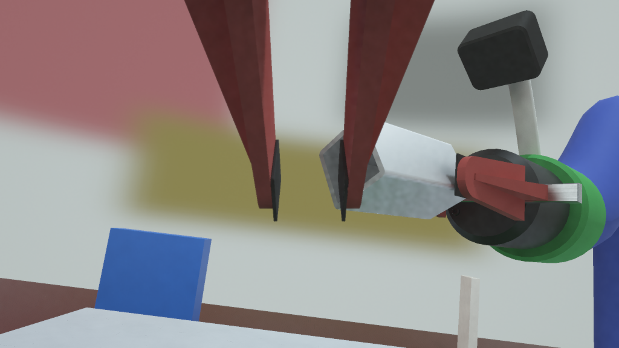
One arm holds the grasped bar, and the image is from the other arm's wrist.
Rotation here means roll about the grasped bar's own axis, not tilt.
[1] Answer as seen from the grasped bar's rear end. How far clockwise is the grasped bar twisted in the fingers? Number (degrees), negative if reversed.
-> 29
